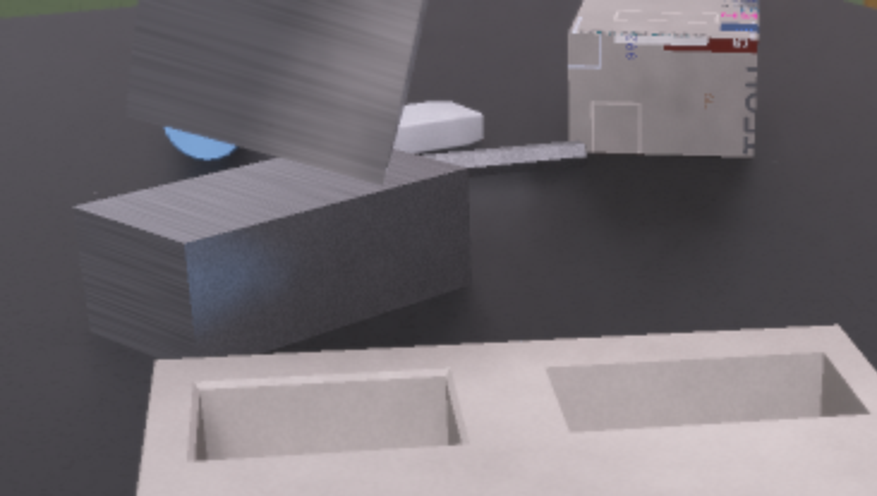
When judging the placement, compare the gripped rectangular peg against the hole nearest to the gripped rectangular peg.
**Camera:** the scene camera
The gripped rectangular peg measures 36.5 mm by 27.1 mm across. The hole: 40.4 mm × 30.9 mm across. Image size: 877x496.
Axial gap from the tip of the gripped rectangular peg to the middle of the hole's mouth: 48.5 mm
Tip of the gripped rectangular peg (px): (273, 106)
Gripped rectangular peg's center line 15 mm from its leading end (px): (288, 14)
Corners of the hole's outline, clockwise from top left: (199, 383), (444, 370), (462, 442), (193, 458)
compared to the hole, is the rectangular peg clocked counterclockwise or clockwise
clockwise
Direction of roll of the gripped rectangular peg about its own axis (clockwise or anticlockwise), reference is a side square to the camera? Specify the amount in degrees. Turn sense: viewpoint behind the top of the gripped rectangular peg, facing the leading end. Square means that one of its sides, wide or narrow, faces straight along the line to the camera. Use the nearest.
Clockwise, 6°
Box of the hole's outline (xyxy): [193, 370, 462, 458]
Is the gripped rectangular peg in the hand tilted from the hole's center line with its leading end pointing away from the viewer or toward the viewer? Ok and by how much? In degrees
Away, 17°
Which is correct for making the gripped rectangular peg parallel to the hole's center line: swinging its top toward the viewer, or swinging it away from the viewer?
Away
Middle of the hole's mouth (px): (326, 412)
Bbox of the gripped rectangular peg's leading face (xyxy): [125, 30, 407, 185]
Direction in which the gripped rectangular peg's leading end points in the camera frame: [-0.30, 0.71, 0.64]
